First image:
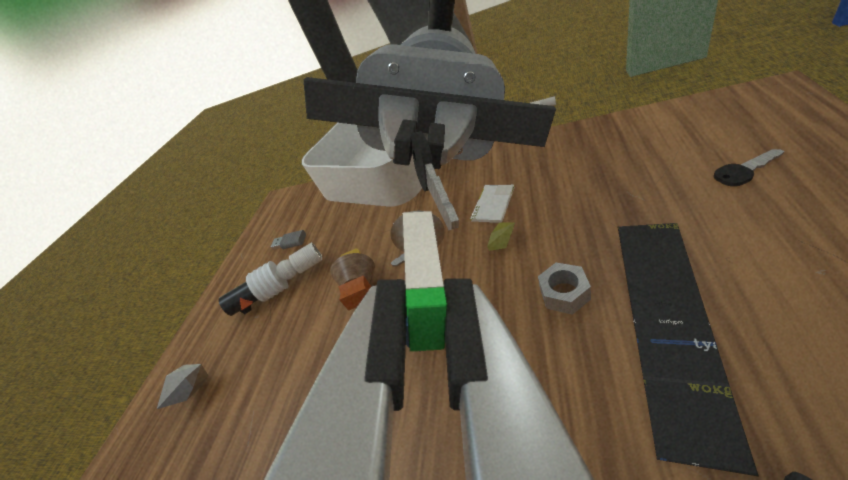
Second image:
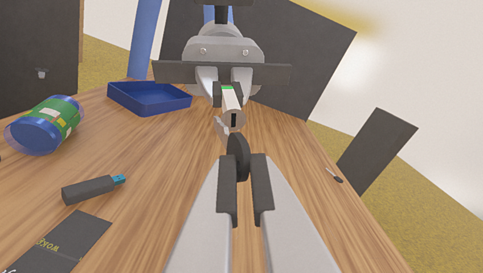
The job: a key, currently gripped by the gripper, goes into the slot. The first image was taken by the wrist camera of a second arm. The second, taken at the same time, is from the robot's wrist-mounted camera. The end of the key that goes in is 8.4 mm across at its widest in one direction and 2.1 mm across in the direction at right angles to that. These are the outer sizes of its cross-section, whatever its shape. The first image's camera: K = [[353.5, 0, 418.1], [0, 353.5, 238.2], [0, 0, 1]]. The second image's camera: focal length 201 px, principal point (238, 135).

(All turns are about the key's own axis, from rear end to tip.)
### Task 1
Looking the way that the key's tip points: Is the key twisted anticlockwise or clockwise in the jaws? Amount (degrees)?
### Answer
11° clockwise
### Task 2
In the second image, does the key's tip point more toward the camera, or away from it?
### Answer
away
